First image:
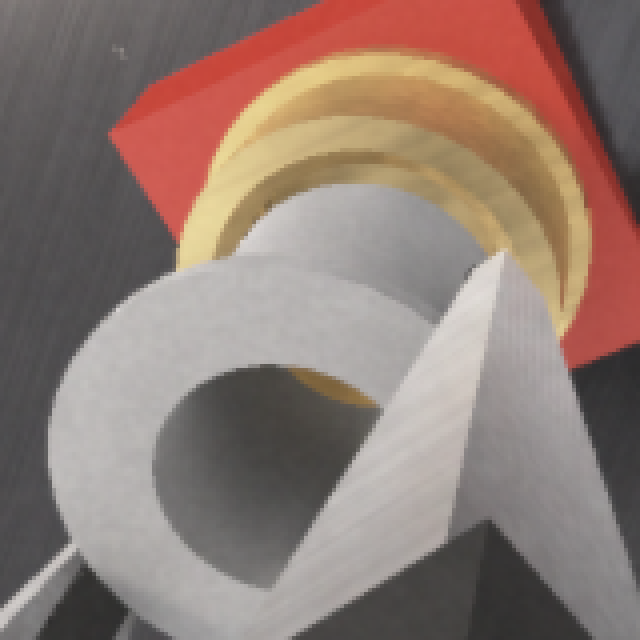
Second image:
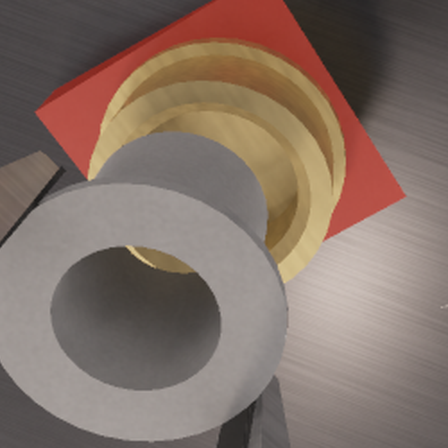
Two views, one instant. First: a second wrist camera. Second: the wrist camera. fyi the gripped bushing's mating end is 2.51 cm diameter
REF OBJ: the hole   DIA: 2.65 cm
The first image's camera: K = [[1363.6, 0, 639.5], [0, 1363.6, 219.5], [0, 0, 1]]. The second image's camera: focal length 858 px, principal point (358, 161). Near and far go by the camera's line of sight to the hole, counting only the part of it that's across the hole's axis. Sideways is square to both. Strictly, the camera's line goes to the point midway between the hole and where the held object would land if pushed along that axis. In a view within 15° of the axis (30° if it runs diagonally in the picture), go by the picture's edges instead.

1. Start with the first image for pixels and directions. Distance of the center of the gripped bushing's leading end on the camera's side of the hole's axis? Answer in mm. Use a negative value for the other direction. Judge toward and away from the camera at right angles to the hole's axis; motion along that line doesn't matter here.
3.5
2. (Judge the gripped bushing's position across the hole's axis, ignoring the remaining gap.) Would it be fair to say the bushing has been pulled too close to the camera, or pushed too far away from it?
pulled
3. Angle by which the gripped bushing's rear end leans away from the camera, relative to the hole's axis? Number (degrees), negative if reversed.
0
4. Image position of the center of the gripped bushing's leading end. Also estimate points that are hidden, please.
(366, 313)
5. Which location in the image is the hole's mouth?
(368, 299)
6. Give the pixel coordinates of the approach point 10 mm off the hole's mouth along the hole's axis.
(346, 347)
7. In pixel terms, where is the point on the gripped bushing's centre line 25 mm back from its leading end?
(295, 465)
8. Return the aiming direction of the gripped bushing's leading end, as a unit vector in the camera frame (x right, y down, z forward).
[0.02, -0.38, 0.93]
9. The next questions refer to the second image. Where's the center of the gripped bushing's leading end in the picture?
(179, 214)
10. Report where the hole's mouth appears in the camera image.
(210, 197)
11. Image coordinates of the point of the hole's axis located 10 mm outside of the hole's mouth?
(200, 227)
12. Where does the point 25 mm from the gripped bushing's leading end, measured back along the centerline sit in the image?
(140, 309)
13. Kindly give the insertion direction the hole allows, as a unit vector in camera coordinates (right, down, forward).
[-0.02, -0.38, 0.92]
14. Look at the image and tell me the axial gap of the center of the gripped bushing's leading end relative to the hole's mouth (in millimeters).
9.0 mm
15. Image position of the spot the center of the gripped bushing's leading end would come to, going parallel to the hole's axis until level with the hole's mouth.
(189, 188)
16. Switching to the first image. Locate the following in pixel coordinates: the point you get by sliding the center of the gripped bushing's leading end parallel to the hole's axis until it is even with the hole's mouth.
(386, 272)
